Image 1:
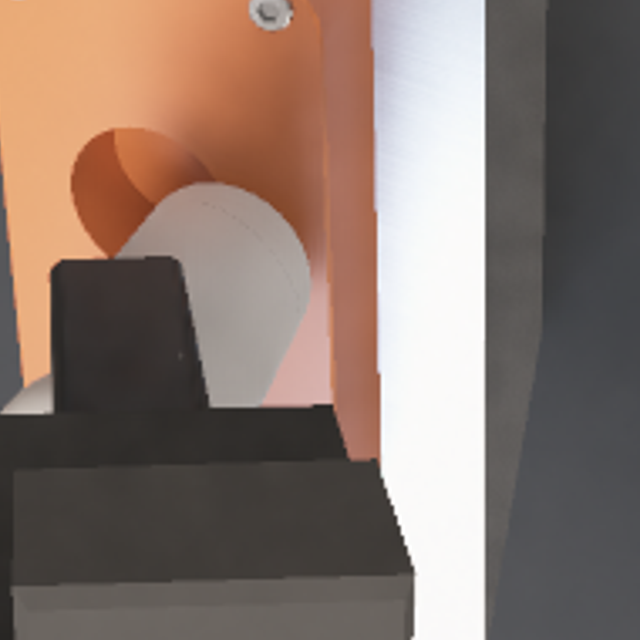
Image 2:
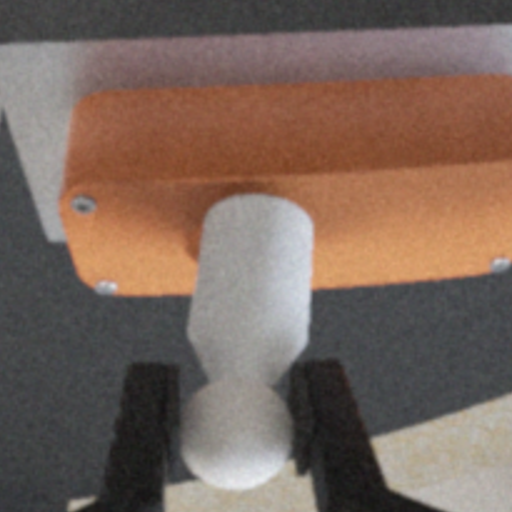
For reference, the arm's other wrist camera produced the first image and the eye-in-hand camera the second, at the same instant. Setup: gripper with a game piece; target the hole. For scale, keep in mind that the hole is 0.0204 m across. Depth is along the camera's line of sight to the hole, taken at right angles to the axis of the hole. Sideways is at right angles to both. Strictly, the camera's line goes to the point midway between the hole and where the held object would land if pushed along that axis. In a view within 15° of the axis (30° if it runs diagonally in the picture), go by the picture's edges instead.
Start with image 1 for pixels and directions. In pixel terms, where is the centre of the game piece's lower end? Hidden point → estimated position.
[225, 265]
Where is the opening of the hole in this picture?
[147, 205]
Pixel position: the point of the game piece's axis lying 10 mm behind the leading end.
[198, 307]
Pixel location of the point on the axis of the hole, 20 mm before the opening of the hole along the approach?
[76, 304]
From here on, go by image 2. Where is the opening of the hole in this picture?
[235, 245]
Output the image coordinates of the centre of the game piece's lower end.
[258, 225]
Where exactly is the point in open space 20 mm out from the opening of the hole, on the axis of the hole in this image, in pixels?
[239, 335]
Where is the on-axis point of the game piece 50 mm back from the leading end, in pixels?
[229, 485]
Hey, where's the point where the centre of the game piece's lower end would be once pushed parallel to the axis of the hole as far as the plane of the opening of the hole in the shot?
[257, 215]
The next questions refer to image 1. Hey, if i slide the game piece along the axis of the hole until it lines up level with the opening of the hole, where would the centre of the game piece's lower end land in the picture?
[231, 254]
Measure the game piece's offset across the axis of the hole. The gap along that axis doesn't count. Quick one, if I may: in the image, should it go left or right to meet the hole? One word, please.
left
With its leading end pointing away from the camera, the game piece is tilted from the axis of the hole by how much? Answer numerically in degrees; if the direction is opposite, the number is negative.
8.0
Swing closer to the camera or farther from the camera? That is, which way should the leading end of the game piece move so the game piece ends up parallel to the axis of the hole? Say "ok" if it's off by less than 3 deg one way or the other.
Closer
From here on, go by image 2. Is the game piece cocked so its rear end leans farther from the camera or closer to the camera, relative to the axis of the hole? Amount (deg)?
Closer, 2.5 deg
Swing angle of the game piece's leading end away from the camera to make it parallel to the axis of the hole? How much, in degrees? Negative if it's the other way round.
-2.5
